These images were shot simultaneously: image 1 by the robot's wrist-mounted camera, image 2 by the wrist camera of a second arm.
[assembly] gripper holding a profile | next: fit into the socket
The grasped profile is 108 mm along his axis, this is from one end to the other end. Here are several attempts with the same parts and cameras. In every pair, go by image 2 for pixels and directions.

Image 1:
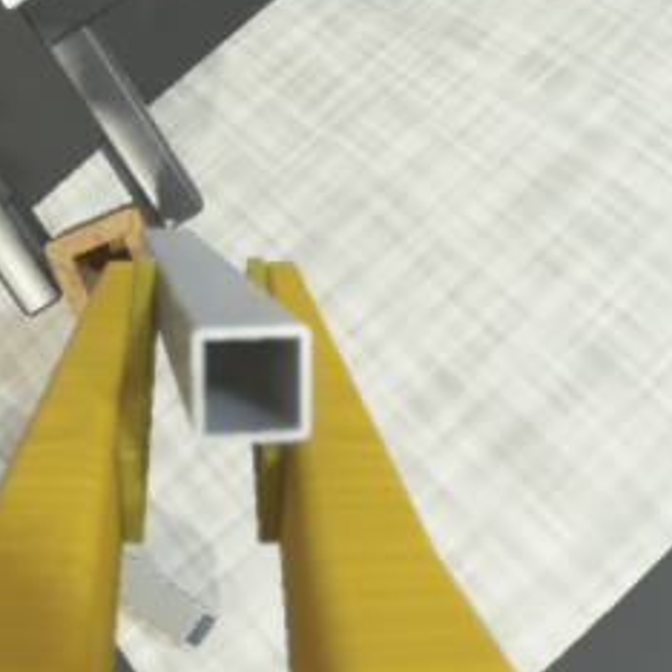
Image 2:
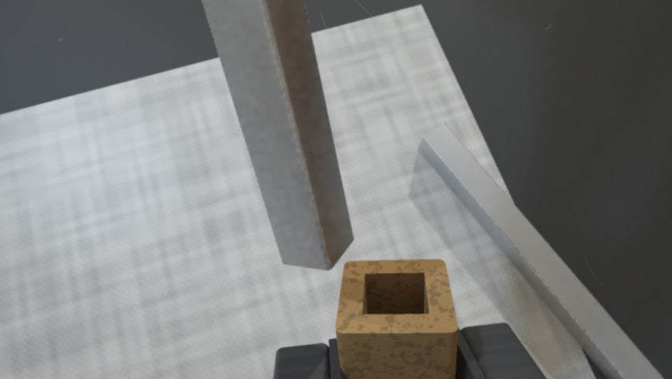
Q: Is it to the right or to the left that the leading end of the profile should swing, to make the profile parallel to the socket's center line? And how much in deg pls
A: Left, 6°
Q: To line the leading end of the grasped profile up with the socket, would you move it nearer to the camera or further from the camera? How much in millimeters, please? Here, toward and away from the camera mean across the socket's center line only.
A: Nearer, 1.4 mm
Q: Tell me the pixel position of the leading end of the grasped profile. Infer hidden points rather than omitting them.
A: (318, 250)
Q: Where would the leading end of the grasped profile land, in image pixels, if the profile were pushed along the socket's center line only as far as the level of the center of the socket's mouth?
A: (324, 293)

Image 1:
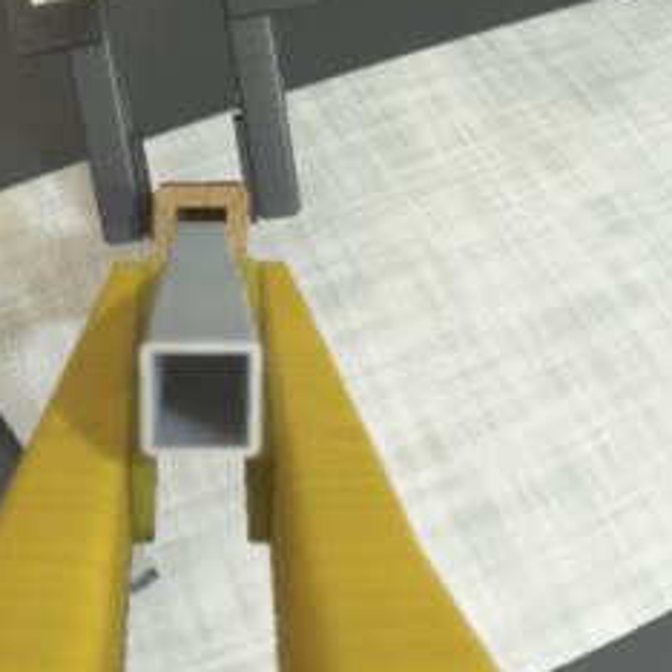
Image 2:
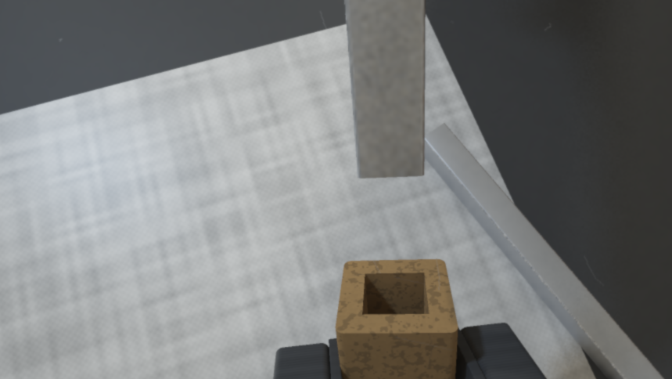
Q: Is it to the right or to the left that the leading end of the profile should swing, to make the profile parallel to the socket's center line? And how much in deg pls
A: 0°
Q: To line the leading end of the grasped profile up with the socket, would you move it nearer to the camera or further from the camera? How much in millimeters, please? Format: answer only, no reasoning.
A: 0.0 mm
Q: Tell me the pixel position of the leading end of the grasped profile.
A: (390, 164)
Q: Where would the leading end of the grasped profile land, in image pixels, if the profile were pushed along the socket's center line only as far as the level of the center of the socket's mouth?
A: (394, 292)

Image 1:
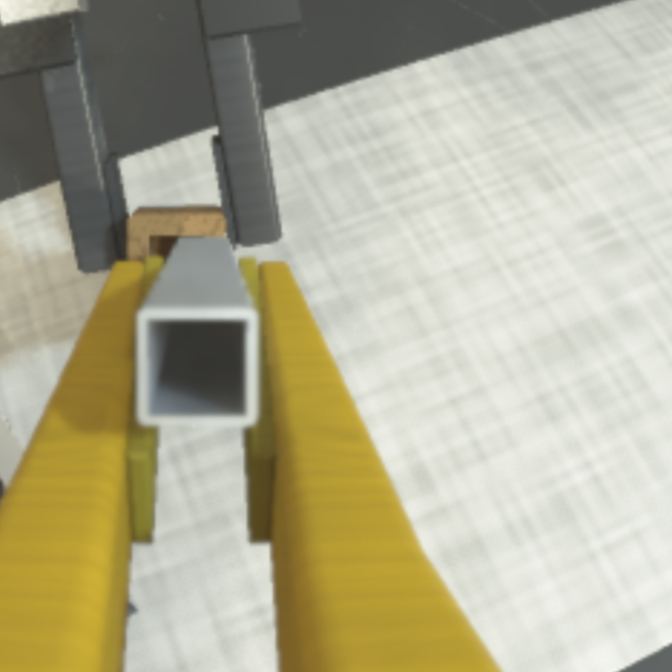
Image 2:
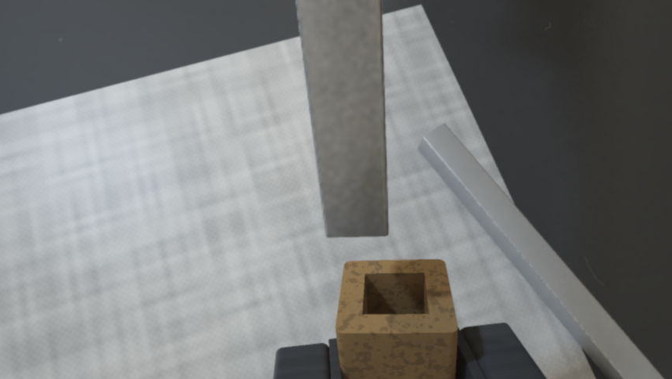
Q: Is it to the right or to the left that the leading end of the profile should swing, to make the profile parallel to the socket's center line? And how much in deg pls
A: 0°
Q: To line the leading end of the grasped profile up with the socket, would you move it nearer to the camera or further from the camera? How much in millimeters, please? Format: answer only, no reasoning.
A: Further, 2.0 mm
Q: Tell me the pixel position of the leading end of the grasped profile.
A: (357, 219)
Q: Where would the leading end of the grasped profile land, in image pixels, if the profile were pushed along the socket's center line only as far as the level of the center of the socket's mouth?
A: (364, 301)

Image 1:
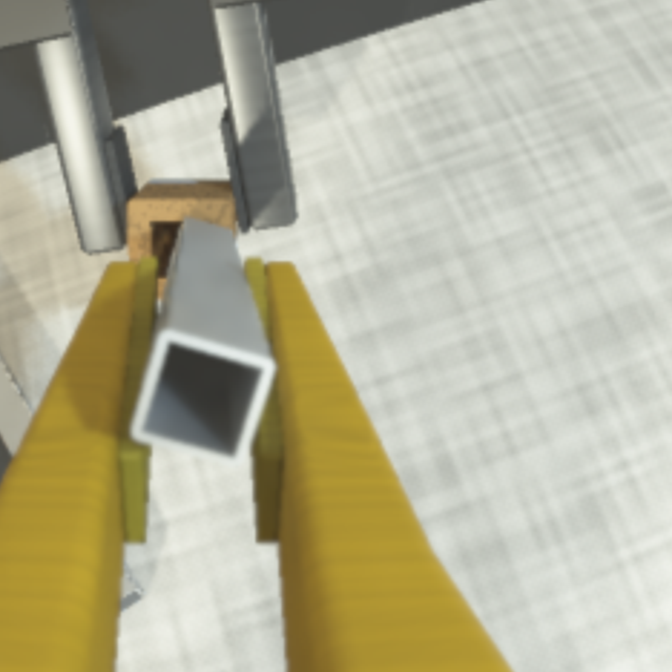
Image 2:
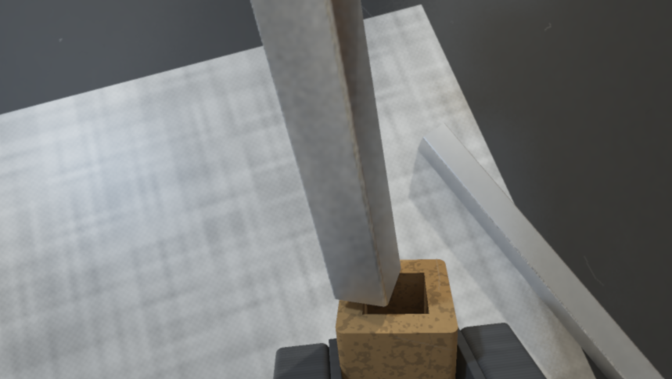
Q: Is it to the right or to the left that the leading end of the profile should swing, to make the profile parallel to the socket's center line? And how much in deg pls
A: Left, 6°
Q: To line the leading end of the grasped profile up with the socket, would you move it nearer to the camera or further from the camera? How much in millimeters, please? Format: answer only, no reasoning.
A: Further, 1.4 mm
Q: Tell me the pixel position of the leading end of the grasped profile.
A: (368, 282)
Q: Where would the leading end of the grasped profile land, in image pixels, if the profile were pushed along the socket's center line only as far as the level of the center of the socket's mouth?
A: (369, 298)
